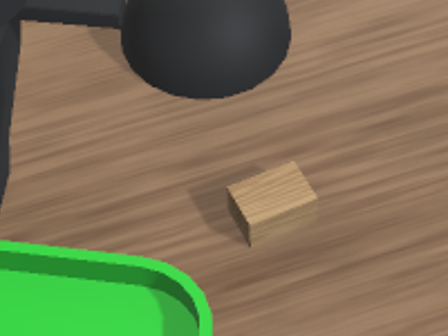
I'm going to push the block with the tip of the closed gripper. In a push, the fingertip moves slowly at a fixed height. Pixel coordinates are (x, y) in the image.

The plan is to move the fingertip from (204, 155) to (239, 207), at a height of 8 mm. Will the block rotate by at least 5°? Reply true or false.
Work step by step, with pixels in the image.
In the image, it goes mostly down.
The center of mass is at (272, 204).
The push's line passes left of the center of mass.
Pushing down, left of the center of mass, turns it counterclockwise.
Answer: true
